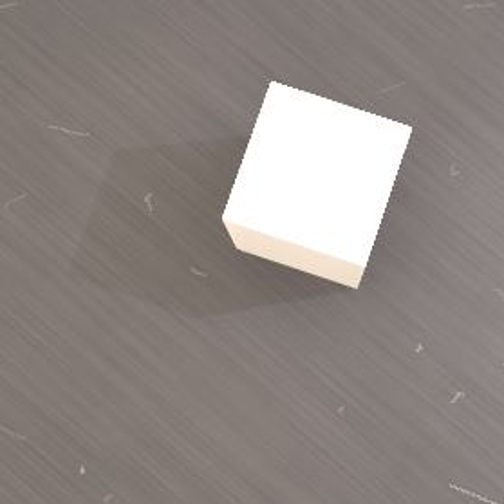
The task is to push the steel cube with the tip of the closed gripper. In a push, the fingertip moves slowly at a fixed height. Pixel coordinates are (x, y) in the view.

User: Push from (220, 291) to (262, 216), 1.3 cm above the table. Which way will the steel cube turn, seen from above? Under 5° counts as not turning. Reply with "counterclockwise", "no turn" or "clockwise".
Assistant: clockwise
